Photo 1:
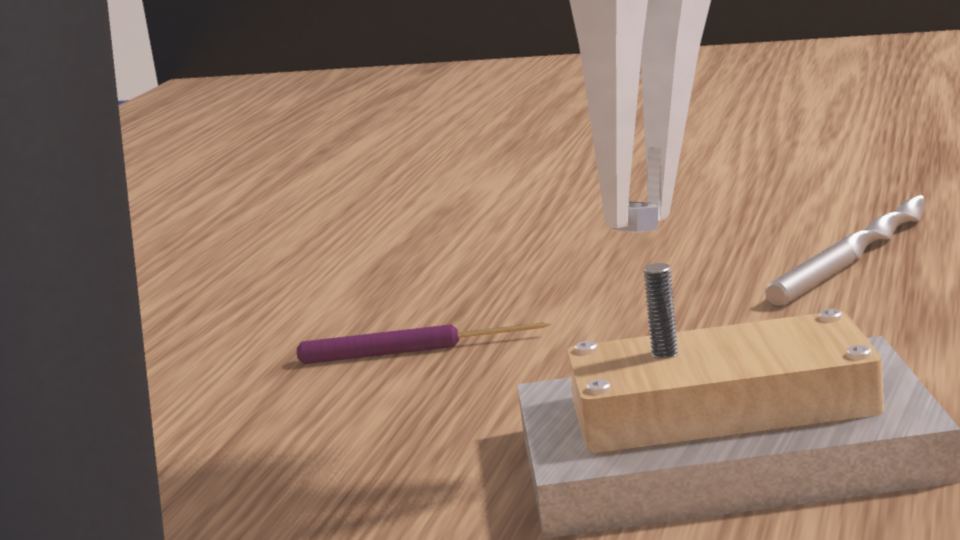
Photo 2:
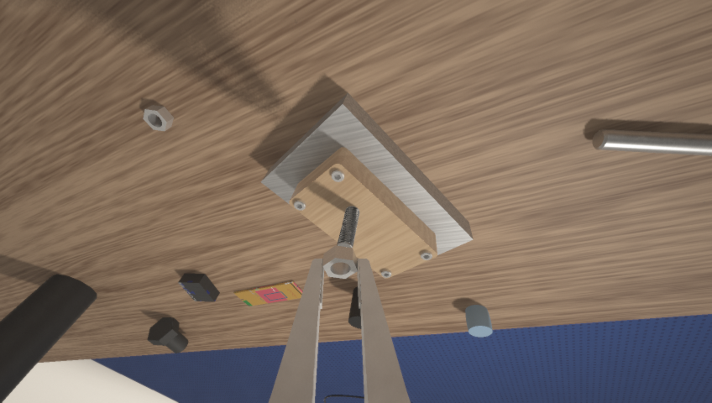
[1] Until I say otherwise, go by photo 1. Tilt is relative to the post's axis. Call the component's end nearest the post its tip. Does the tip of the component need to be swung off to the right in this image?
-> Yes.
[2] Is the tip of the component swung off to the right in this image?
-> No.
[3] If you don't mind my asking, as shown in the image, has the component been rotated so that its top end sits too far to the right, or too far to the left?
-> Its top end sits 6° too far to the right.
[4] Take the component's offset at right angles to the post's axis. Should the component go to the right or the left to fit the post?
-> It should go to the right.
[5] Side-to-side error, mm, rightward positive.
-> -6 mm
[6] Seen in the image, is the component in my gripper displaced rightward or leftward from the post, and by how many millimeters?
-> Leftward, 6 mm
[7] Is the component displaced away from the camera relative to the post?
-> Yes
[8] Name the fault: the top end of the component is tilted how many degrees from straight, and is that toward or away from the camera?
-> 8 degrees away from the camera
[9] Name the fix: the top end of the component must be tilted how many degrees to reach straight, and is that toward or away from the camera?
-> 8 degrees toward the camera
